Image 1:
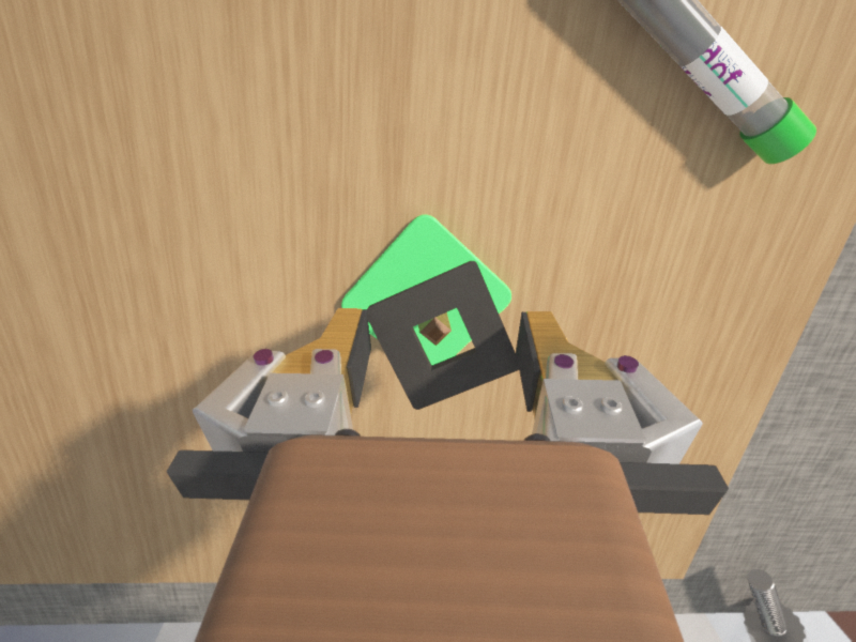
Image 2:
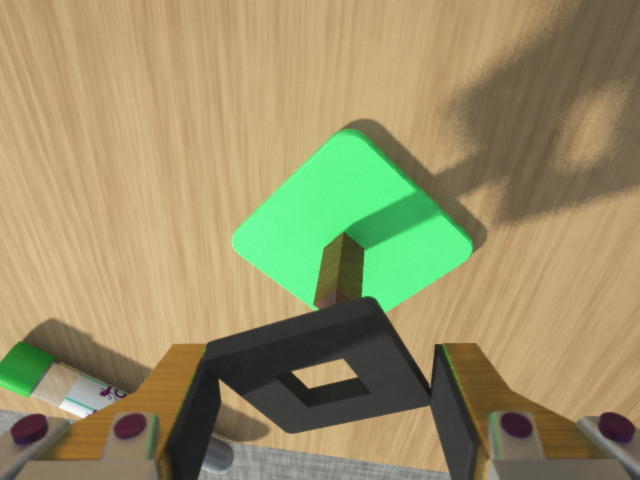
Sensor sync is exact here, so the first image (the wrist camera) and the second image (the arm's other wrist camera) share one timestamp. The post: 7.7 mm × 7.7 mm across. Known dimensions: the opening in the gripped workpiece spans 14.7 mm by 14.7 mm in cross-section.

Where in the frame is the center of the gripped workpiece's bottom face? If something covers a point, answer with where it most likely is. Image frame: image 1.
(443, 335)
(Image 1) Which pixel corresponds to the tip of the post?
(435, 334)
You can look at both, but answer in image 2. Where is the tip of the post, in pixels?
(336, 312)
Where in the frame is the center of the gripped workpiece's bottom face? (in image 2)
(324, 365)
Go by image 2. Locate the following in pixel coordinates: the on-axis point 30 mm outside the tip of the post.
(320, 442)
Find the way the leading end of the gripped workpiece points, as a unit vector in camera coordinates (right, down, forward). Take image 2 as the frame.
[0.00, -0.67, 0.74]
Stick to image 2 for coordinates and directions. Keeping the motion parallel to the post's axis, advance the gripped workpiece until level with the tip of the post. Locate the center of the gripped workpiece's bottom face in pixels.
(329, 326)
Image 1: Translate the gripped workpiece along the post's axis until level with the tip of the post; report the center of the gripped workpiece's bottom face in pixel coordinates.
(440, 320)
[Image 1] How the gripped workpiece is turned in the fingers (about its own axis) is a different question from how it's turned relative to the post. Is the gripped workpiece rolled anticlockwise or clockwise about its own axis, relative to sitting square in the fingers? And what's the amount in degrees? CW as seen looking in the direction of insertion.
25° anticlockwise
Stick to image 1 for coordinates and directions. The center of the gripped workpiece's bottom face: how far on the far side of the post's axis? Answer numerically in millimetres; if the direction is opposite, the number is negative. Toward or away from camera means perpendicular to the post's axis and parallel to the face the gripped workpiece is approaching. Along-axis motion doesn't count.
-4.4
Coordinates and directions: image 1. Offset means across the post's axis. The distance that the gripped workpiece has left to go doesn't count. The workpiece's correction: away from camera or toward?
Away from the camera.
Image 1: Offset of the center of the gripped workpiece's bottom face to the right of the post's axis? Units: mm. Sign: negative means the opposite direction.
2.4
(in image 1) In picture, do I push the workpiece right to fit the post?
No
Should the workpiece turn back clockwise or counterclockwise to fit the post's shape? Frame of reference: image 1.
counterclockwise
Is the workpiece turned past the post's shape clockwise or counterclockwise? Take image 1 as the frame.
clockwise
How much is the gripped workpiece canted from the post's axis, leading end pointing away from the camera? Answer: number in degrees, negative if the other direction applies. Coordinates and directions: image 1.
9
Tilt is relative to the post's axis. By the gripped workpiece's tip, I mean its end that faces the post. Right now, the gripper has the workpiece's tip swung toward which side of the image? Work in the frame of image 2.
Left
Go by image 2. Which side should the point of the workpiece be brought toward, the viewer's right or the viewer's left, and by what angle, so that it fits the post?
The viewer's right, 6°
